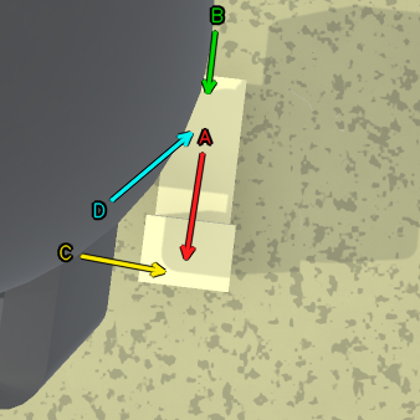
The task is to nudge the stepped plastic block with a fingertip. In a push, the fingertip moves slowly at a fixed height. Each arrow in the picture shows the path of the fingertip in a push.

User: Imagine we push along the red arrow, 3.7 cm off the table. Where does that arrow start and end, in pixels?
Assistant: From (202, 154) to (186, 257)

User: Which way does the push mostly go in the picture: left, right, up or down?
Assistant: down

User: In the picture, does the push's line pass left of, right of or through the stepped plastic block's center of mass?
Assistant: Through it

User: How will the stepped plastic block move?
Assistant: It slides along with almost no turn.
